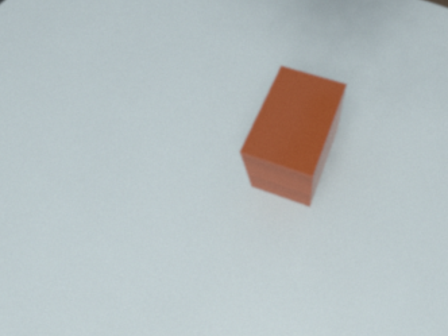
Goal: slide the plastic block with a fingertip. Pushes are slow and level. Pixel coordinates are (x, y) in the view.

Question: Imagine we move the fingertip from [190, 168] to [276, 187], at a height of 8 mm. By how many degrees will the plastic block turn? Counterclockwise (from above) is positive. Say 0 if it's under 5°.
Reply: 46

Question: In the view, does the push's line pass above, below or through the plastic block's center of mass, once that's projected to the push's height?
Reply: Below it

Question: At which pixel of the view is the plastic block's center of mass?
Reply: [296, 138]
